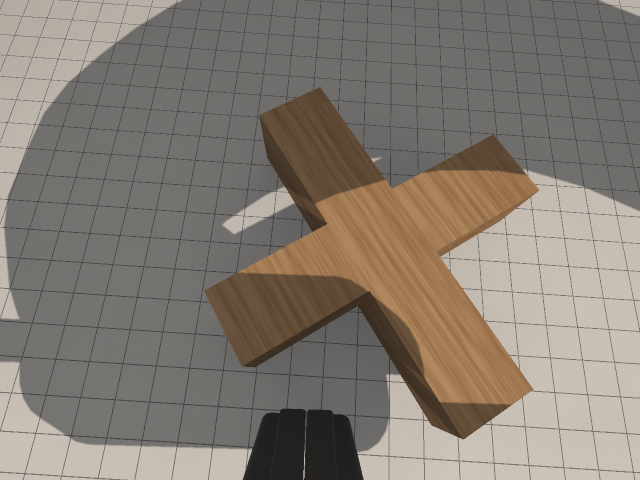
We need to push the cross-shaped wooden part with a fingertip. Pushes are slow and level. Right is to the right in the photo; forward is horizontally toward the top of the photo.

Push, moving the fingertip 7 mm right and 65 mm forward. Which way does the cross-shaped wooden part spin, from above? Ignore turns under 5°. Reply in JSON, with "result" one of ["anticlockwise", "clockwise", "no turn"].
{"result": "clockwise"}
